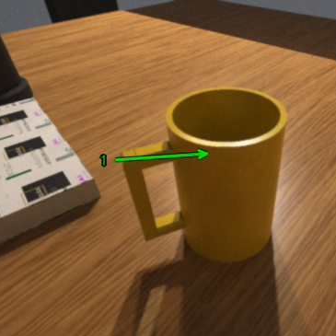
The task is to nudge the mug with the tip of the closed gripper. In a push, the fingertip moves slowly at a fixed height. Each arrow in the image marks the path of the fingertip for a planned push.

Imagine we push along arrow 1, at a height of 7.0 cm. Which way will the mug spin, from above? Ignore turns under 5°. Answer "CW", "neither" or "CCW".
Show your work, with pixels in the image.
The push goes from [116, 159] to [206, 153].
In the image, it goes mostly right.
The center of mass is at [218, 186]. Projected to the push's height, it's at [217, 153].
The push's line passes through the center of mass.
Pushing right, through the center of mass, slides it with almost no turn.
Answer: neither
